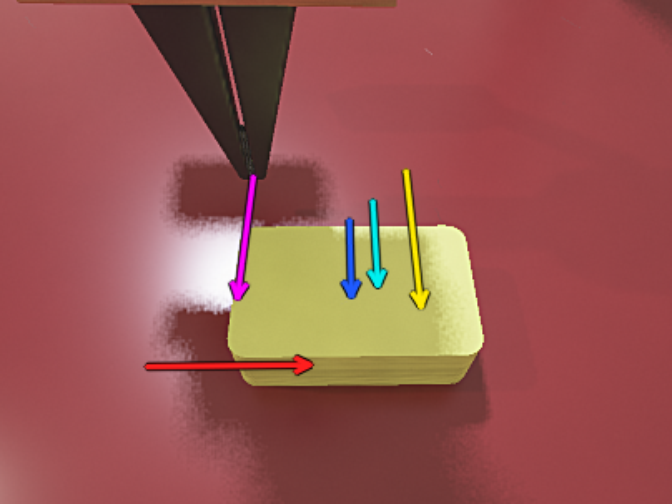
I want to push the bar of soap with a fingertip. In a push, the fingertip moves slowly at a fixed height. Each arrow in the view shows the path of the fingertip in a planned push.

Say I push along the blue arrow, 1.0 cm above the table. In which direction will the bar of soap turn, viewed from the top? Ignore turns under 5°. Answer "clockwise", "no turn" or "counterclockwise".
no turn

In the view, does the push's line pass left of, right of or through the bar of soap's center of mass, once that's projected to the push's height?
Through it

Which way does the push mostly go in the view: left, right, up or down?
down

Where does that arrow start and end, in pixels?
From [349, 220] to [351, 295]
